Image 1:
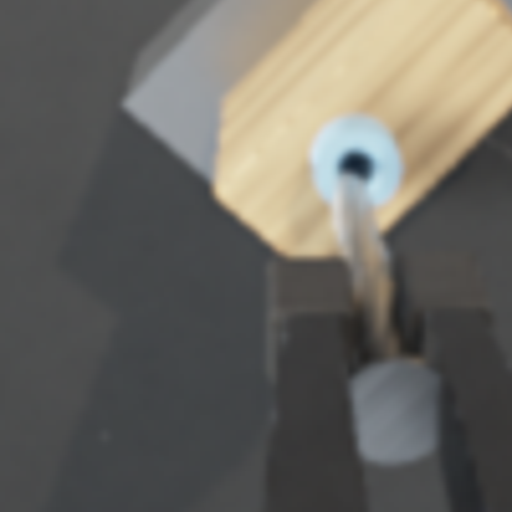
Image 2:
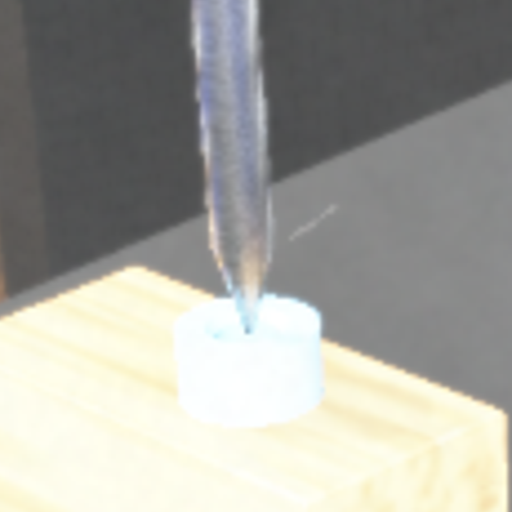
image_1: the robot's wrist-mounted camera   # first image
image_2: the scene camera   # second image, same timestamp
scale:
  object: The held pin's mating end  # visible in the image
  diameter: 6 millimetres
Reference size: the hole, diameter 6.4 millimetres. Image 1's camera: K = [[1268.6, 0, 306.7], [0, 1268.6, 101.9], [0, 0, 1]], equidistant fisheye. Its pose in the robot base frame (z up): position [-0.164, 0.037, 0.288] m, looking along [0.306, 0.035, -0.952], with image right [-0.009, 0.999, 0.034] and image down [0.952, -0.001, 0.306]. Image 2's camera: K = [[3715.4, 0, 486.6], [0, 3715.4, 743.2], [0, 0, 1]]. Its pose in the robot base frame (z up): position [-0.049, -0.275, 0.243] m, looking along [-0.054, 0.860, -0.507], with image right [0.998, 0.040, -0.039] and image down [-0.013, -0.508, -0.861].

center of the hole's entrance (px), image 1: (358, 171)
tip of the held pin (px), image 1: (346, 174)
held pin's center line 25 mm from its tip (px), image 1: (359, 236)
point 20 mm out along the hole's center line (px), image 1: (367, 219)
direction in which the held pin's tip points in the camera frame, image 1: [-0.04, -0.30, 0.95]
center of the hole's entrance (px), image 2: (246, 325)
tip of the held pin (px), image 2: (249, 331)
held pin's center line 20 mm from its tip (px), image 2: (234, 133)
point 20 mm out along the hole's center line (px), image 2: (231, 128)
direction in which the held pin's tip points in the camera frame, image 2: [0.04, 0.87, 0.50]
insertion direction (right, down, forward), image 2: [0.04, 0.86, 0.51]
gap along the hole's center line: 0 mm
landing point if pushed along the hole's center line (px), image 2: (250, 333)
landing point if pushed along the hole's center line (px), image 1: (346, 173)

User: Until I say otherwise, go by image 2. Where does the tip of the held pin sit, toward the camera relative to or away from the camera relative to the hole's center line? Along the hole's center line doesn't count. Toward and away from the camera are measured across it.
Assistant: toward

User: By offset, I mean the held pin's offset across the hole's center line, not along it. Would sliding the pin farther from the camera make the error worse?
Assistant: No

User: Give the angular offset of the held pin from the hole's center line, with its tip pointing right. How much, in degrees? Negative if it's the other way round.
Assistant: 0

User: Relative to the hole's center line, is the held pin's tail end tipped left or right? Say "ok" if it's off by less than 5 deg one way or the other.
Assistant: ok
